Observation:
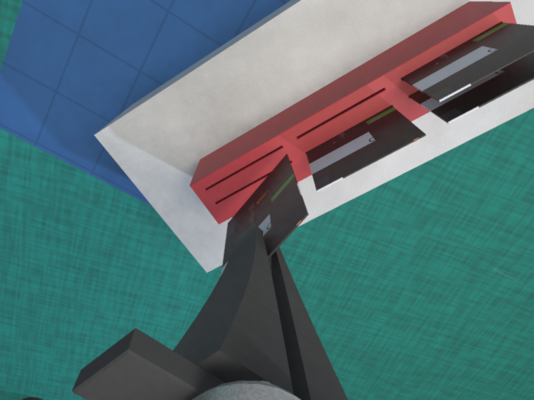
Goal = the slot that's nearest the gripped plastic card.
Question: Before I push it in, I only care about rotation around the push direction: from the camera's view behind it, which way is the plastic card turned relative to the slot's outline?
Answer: Counterclockwise
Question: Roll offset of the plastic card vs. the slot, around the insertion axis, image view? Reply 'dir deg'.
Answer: ccw 20
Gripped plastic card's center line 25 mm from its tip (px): (257, 205)
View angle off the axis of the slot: 24°
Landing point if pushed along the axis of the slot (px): (257, 180)
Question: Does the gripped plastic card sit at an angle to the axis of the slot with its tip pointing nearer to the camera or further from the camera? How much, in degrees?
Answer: 6° further
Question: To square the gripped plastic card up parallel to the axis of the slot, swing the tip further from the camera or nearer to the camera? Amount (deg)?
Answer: 6° nearer
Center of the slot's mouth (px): (252, 183)
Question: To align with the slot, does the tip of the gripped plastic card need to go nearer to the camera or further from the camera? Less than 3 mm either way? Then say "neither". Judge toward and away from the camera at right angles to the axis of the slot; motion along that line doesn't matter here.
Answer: neither
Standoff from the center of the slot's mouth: 0.0131 m
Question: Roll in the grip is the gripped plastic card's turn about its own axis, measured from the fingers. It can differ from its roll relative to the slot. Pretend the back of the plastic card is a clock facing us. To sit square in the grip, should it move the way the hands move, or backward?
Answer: It should move the way the hands move, 7°.
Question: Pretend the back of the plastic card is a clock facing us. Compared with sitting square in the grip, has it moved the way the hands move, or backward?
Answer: It has moved backward, 7°.
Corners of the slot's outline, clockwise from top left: (216, 202), (289, 161), (290, 163), (217, 203)
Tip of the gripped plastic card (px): (256, 189)
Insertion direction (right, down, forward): [0.00, -0.45, 0.89]
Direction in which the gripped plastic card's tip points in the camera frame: [-0.03, -0.36, 0.93]
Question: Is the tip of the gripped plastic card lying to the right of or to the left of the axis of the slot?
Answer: Right
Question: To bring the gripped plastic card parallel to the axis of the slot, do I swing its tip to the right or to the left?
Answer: Right
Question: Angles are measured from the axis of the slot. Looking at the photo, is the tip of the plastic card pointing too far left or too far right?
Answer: It's pointing too far left.
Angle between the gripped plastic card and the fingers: 11°
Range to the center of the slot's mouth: 24.3 cm
